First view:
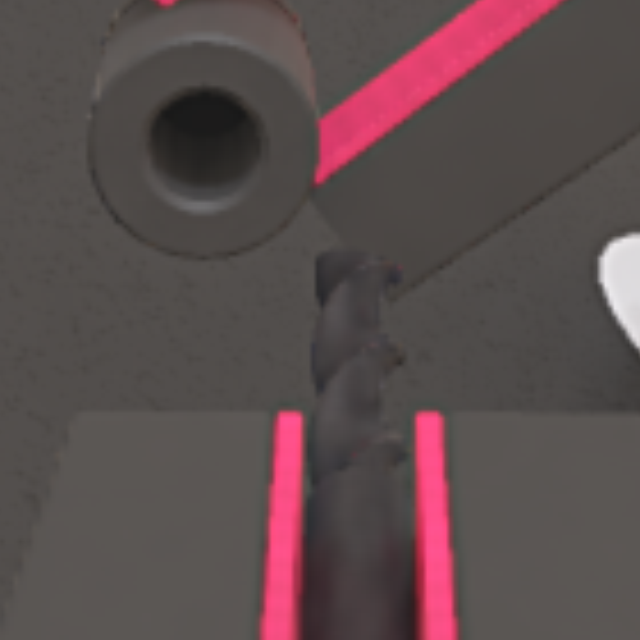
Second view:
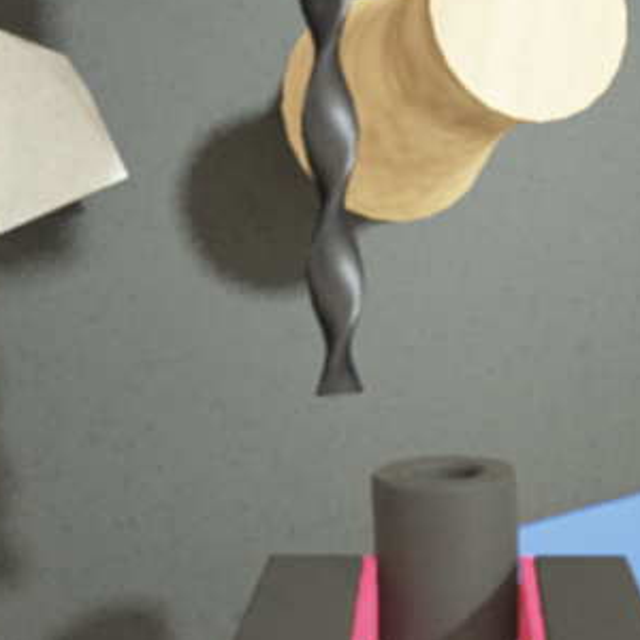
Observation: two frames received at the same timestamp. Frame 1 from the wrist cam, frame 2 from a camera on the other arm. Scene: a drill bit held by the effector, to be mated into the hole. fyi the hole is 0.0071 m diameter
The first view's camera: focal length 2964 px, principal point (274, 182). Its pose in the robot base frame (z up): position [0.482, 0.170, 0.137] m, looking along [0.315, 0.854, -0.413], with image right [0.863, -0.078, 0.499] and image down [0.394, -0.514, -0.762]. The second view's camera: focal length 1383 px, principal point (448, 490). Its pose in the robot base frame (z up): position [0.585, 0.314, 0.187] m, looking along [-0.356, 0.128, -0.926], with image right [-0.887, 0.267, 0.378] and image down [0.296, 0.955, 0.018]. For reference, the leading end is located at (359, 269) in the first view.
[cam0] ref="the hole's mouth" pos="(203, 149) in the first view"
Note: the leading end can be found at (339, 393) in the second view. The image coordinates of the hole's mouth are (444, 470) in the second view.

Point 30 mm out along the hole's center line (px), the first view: (200, 298)
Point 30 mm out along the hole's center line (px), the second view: (437, 158)
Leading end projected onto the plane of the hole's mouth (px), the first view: (352, 227)
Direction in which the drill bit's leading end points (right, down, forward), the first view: [0.03, -0.30, 0.95]
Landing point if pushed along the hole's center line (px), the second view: (343, 483)
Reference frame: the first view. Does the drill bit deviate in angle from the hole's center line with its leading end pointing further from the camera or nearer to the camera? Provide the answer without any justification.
Nearer
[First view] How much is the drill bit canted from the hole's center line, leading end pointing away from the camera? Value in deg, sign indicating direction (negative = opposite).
-1.7
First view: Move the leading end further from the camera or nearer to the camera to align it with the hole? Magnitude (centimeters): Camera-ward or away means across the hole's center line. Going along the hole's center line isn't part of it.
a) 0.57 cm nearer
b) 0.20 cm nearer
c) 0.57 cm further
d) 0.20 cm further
a
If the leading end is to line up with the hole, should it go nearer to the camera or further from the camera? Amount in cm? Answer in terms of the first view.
Nearer, 0.57 cm
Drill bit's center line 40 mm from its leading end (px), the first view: (358, 550)
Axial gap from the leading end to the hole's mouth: 0.87 cm
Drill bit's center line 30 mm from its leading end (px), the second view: (327, 62)
